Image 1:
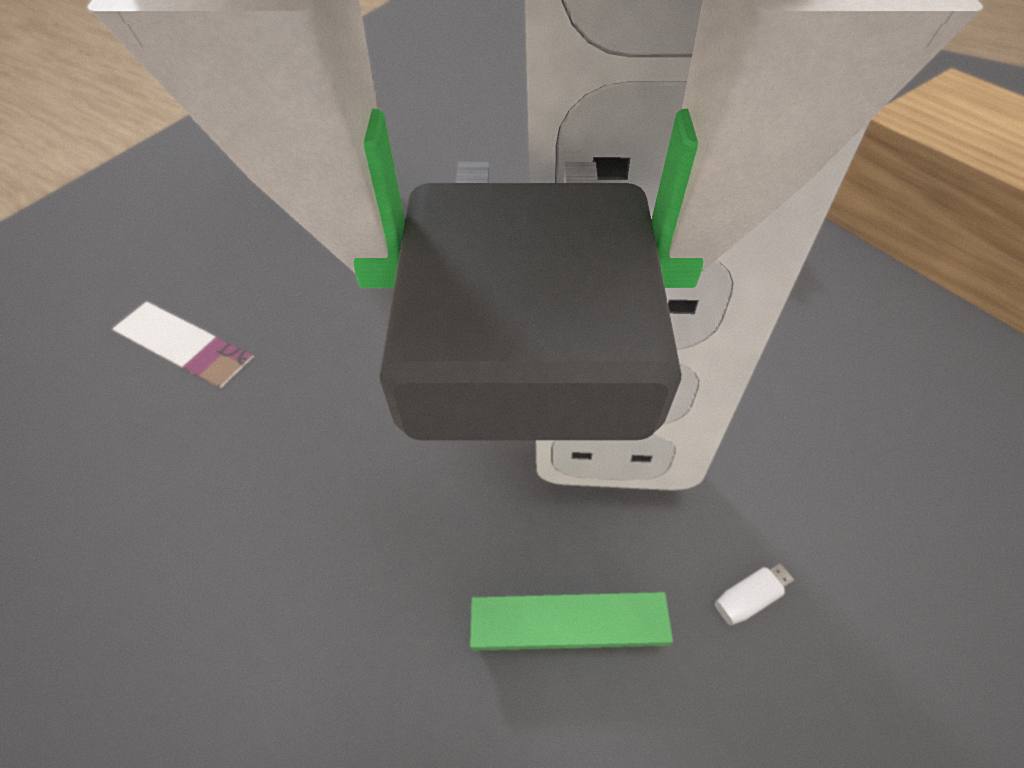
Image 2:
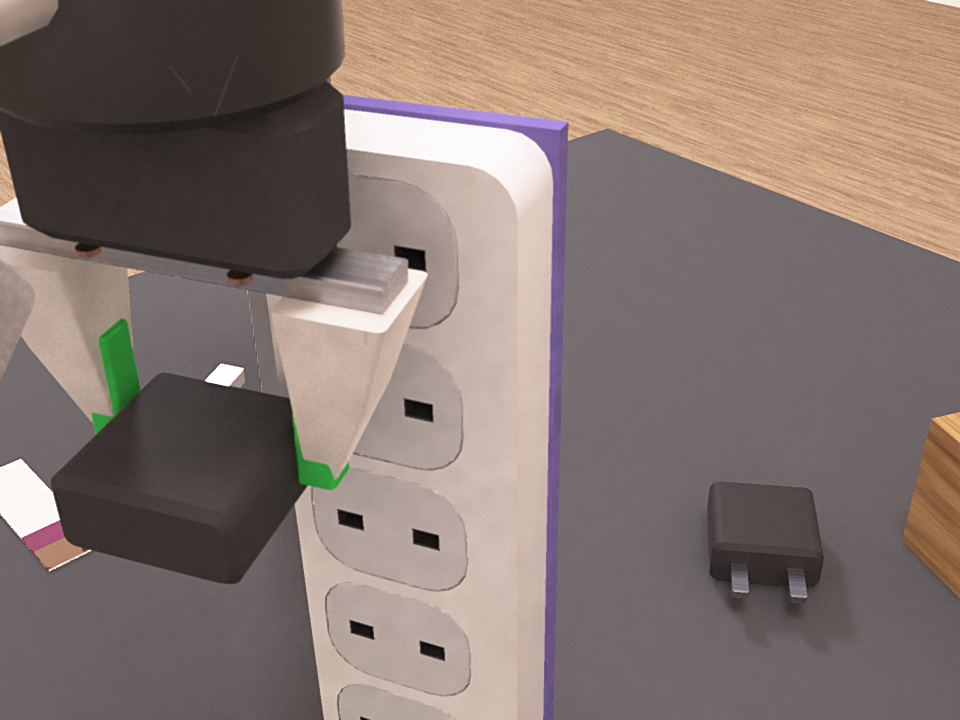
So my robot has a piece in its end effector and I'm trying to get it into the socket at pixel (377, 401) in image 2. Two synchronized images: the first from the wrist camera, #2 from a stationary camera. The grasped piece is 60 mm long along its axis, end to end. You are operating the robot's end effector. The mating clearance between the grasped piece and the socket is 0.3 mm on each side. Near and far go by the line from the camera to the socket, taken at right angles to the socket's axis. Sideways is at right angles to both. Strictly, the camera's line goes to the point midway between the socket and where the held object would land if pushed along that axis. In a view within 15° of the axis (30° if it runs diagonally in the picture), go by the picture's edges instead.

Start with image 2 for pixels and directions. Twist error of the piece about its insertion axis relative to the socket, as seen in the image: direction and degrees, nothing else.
clockwise 2°
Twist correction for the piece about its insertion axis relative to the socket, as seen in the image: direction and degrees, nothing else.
counterclockwise 2°
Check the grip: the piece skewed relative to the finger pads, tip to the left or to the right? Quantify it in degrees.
0 deg
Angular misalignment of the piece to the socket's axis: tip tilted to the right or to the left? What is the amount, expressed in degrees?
left, 4 deg
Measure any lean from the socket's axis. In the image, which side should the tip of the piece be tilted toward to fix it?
Right
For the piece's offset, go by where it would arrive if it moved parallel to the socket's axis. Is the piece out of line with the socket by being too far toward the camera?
No
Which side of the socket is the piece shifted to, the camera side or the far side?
The far side, 17.9 mm.
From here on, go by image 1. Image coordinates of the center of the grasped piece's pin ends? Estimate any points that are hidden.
(526, 169)
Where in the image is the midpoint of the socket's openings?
(664, 169)
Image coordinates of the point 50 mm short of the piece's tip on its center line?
(529, 359)
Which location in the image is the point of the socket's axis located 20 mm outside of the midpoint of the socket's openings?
(671, 232)
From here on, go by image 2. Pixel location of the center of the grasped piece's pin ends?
(273, 379)
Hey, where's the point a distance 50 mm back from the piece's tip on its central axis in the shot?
(166, 504)
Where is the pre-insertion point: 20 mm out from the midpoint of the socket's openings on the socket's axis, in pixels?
(338, 446)
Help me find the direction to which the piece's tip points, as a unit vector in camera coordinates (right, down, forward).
[0.31, -0.52, 0.79]
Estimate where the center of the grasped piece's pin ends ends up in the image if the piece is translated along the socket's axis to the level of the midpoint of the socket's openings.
(276, 377)
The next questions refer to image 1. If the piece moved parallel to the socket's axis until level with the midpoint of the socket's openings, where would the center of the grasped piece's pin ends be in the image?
(526, 165)
